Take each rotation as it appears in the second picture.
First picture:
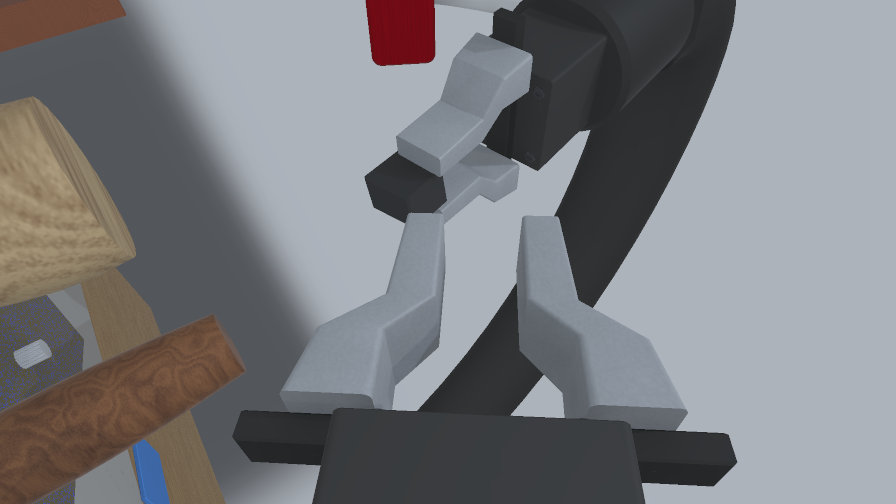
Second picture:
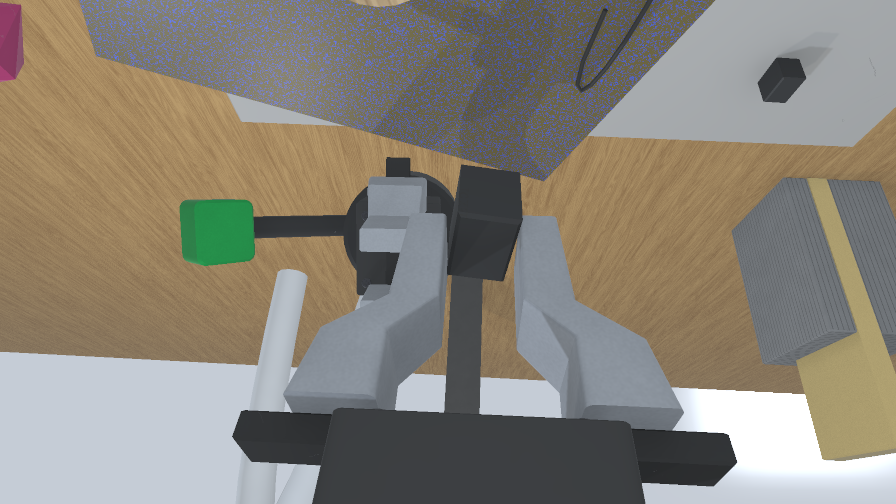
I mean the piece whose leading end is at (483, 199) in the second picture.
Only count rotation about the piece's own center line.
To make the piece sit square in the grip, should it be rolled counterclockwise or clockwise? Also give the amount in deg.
8° counterclockwise
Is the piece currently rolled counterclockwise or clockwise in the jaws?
clockwise
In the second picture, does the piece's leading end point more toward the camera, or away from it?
away
